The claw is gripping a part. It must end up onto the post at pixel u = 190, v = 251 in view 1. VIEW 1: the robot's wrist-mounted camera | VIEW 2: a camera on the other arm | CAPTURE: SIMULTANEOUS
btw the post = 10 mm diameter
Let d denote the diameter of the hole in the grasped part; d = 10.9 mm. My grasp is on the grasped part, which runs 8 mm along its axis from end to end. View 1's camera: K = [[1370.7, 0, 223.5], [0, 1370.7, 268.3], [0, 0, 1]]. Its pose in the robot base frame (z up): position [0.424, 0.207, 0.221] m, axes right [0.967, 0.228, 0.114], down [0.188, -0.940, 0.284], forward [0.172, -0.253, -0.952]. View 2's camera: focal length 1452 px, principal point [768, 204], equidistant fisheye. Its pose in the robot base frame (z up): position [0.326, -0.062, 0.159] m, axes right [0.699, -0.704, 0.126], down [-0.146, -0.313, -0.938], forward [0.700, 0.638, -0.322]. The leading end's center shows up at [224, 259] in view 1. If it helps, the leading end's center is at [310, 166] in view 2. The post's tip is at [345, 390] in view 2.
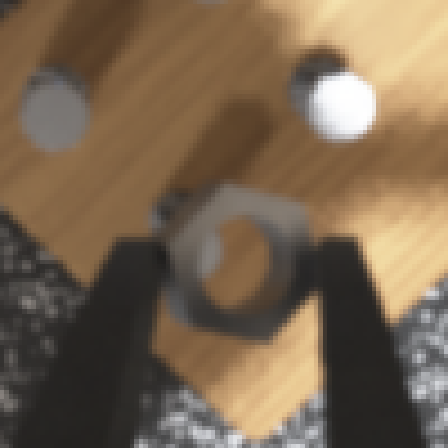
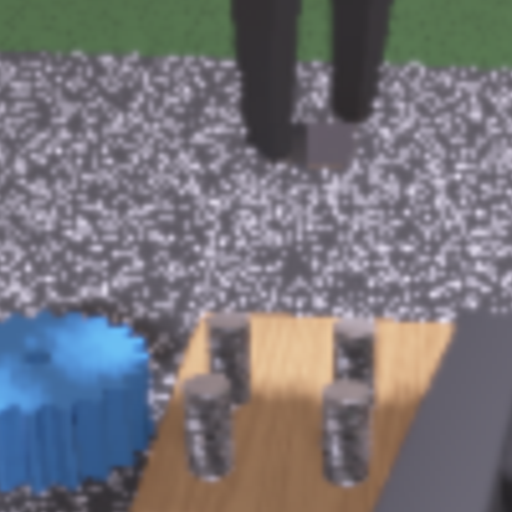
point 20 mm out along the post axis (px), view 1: [203, 292]
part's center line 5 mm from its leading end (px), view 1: [237, 262]
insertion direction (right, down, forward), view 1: [-0.11, -0.28, 0.95]
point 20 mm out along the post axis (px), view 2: [347, 296]
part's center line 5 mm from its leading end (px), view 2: [311, 139]
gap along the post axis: 43 mm
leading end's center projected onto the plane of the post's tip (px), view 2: [308, 370]
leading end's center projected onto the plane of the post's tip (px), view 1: [190, 176]
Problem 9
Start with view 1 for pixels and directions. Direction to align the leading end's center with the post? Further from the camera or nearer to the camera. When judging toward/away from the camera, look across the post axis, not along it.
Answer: further
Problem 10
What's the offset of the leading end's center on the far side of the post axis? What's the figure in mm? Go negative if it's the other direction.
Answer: -10
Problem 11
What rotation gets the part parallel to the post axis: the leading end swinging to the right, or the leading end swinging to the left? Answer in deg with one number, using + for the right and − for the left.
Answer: 14
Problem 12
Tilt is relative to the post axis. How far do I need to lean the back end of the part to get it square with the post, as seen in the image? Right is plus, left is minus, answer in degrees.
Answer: -14°
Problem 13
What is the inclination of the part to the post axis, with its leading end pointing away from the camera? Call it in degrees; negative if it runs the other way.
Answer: 7
